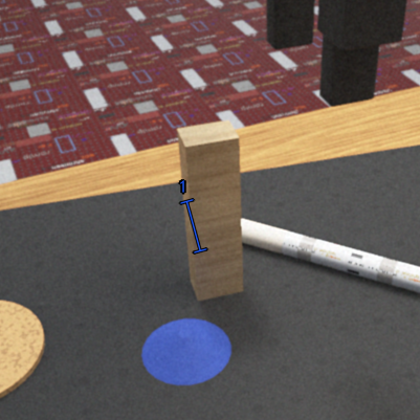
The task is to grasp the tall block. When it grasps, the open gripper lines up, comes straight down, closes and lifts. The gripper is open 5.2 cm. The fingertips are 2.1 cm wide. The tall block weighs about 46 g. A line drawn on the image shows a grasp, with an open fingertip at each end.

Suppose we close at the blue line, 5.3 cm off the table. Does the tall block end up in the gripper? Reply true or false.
true
